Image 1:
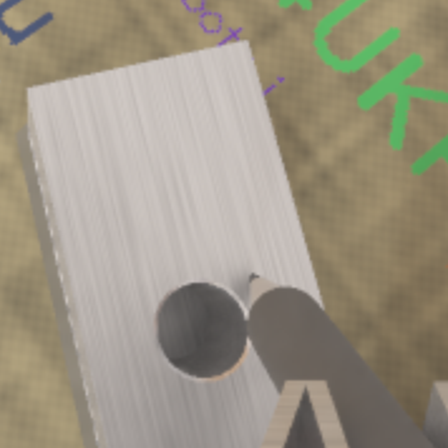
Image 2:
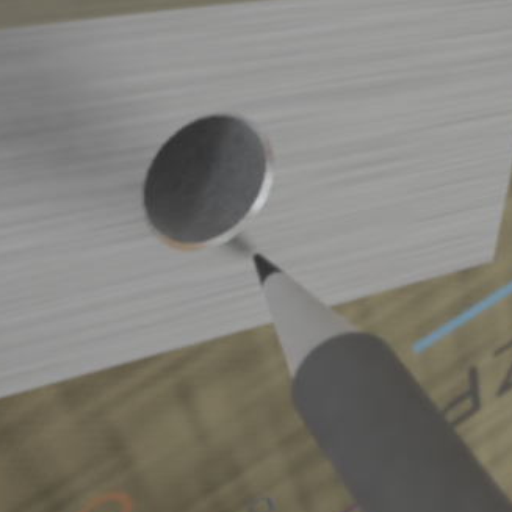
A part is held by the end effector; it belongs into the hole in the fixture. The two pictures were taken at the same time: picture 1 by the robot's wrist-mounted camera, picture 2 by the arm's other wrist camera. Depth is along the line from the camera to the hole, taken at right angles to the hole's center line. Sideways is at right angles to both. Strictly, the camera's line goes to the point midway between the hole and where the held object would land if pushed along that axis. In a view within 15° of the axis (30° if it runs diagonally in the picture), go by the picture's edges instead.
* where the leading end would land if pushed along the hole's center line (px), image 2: (253, 254)
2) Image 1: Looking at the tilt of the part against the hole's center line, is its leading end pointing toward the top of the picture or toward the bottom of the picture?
up
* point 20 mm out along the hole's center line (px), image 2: (344, 296)
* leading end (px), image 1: (253, 276)
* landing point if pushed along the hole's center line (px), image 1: (252, 276)
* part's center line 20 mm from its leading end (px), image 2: (336, 369)
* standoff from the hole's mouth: 0.7 mm
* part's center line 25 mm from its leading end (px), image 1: (291, 334)
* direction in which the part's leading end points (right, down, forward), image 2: [-0.44, -0.54, 0.71]
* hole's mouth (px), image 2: (209, 183)
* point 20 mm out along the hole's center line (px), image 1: (225, 337)
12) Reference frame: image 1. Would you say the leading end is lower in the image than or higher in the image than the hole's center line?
higher
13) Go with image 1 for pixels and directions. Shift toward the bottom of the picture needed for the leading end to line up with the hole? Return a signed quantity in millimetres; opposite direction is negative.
6.9
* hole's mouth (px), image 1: (202, 329)
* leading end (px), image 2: (257, 257)
